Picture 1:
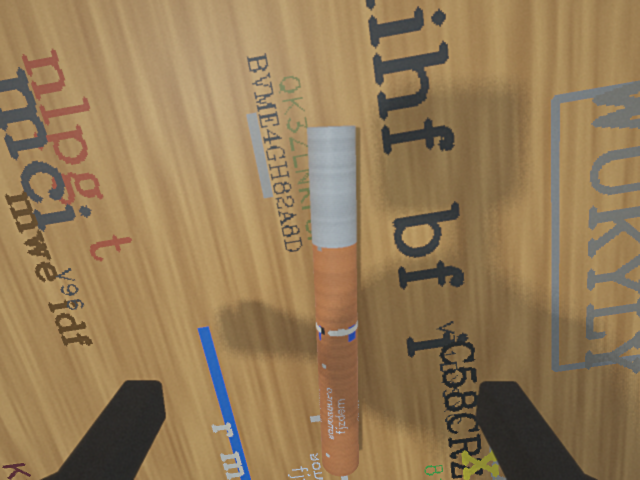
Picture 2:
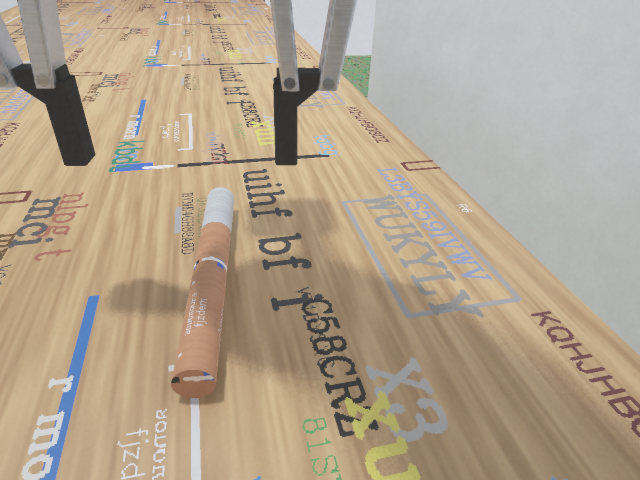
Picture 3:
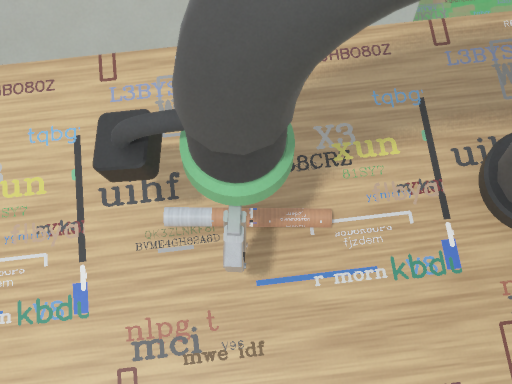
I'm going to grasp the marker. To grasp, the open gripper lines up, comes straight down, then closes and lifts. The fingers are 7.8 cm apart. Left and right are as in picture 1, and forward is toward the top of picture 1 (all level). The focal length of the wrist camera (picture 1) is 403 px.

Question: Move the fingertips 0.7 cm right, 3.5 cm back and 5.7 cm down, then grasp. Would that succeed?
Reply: Yes

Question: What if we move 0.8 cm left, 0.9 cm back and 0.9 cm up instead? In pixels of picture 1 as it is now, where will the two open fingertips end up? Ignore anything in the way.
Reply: (120, 454) and (451, 455)

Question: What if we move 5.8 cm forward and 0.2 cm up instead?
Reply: (130, 166) and (511, 167)

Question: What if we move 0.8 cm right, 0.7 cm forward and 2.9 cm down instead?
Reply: (220, 318) and (469, 319)

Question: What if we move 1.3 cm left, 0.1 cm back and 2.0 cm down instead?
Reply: (146, 355) and (406, 356)

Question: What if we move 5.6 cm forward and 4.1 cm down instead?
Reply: (194, 156) and (447, 157)
